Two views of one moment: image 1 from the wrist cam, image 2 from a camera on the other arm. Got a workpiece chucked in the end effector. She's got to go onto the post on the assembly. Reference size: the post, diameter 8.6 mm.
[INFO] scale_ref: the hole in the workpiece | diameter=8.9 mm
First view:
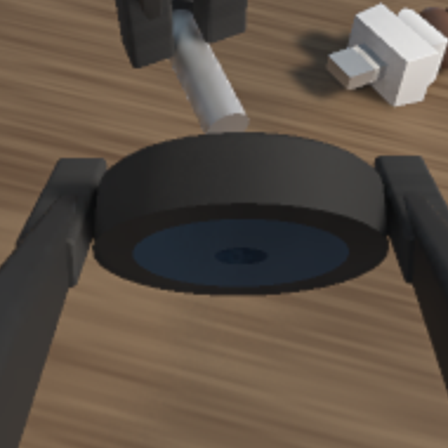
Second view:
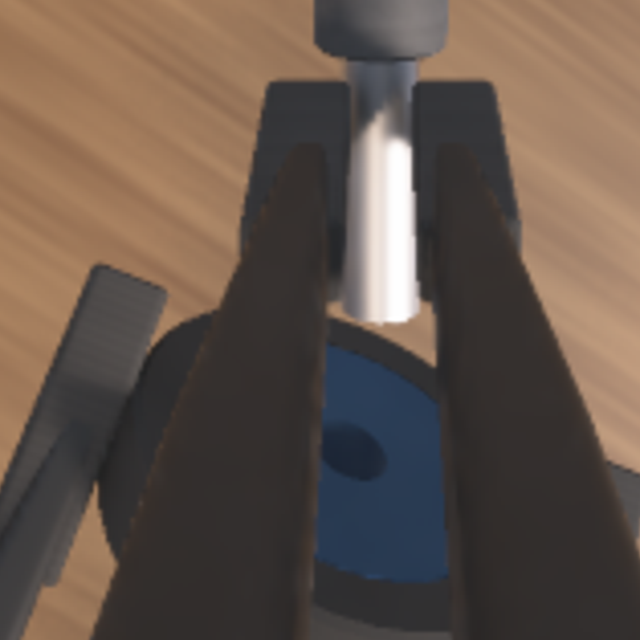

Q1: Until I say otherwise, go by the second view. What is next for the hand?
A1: Swing the workpiece's tail end 22.8° right and 9.9° toward the camera, pivoting on its leading end. Shift the workpiece 3.5 mm right and 2.9 mm away from the camera. Then push it straight on.
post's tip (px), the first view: (227, 128)
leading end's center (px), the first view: (240, 190)
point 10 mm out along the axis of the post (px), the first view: (249, 171)
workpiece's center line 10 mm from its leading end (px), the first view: (241, 248)
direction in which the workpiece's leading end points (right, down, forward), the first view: [-0.01, -0.83, 0.55]
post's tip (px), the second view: (380, 306)
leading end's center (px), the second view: (348, 448)
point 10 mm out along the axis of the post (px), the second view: (380, 394)
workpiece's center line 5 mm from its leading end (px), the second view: (330, 485)
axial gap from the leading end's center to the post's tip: 14.6 mm
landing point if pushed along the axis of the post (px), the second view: (348, 317)
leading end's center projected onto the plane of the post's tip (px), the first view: (209, 126)
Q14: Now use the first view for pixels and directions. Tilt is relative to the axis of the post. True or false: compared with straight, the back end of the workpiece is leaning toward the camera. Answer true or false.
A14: false
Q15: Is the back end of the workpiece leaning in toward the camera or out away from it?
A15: away
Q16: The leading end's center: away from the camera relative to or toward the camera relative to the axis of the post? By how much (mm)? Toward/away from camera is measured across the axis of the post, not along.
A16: 3.5 mm toward
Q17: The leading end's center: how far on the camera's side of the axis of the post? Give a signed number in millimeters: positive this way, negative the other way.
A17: 3.5
